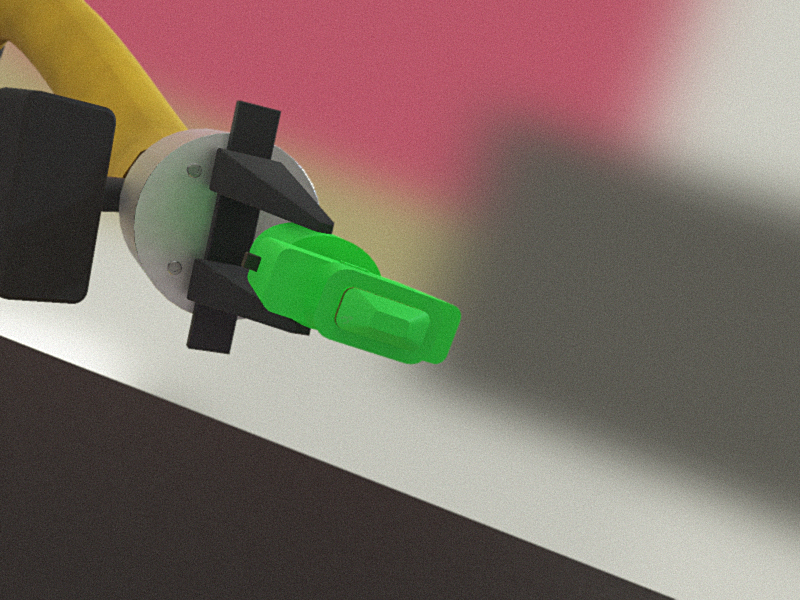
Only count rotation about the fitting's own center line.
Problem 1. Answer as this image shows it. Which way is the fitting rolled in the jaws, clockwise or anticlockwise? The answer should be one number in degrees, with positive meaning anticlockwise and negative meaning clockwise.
-8
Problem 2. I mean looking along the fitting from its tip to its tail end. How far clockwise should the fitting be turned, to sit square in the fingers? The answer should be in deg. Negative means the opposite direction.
-8
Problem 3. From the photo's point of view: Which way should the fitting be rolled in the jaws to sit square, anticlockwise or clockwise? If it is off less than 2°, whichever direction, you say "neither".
anticlockwise
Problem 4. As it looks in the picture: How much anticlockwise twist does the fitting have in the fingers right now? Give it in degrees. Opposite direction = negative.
-8
